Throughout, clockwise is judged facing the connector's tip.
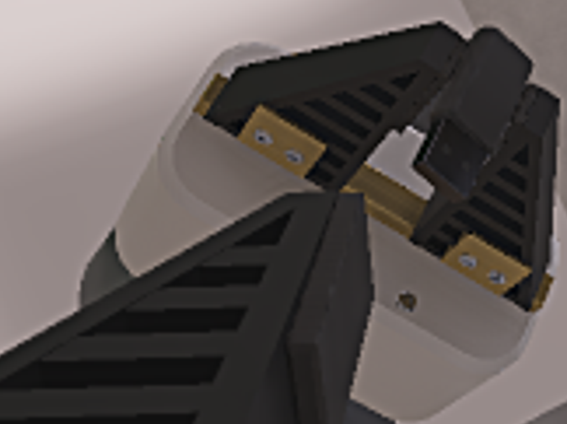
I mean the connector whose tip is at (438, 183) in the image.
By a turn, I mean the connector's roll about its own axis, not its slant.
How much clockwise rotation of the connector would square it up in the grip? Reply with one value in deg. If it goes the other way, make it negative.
-15
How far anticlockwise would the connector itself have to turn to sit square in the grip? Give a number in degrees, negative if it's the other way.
15
